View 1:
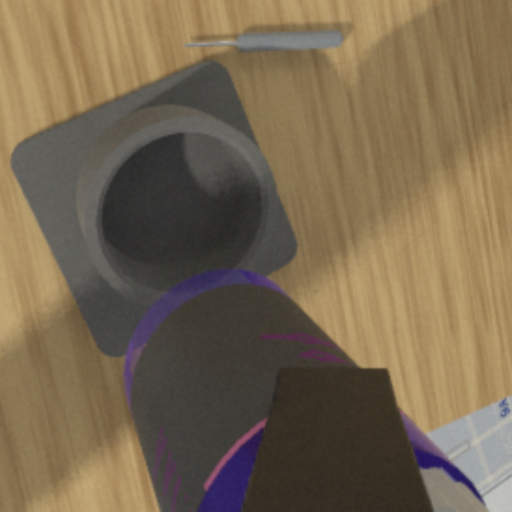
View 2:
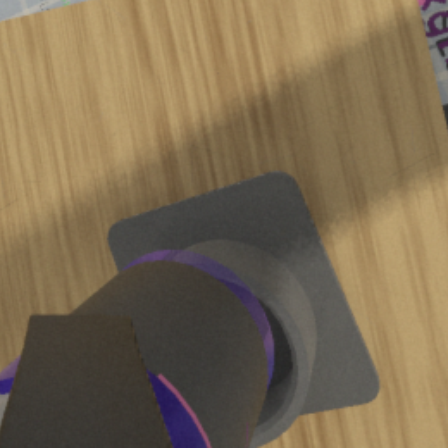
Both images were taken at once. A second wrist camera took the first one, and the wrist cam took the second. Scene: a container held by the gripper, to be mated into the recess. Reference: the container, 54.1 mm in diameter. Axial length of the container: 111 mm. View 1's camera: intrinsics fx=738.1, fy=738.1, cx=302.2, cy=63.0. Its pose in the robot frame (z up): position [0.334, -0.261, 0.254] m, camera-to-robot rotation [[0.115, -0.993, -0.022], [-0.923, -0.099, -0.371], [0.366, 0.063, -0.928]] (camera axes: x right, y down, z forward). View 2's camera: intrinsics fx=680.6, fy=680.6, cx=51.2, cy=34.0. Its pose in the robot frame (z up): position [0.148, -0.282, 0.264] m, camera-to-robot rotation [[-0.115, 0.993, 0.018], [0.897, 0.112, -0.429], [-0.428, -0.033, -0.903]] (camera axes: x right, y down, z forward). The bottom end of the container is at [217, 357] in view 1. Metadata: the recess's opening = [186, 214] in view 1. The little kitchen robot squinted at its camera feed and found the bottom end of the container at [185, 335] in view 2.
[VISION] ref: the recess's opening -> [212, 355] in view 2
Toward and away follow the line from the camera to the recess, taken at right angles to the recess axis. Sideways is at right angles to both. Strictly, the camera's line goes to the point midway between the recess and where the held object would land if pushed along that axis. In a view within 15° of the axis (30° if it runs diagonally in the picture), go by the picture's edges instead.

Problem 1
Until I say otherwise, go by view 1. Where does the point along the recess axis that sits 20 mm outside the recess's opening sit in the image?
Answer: [199, 229]

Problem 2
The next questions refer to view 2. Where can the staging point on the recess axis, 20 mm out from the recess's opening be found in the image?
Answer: [200, 376]

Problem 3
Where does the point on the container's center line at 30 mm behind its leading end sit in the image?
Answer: [157, 375]

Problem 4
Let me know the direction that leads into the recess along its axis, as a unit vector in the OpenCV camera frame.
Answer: [0.43, 0.03, 0.90]

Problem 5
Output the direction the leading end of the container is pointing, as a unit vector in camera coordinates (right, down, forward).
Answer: [0.43, 0.03, 0.90]

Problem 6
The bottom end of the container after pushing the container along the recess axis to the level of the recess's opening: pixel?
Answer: [221, 283]

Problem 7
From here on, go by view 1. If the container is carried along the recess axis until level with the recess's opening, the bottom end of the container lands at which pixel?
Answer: [177, 291]

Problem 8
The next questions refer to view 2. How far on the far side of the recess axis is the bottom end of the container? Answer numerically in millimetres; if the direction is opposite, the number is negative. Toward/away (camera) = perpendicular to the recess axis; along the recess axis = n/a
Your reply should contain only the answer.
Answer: -26

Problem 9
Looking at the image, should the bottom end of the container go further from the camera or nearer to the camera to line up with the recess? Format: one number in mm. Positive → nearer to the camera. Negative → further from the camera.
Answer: -26
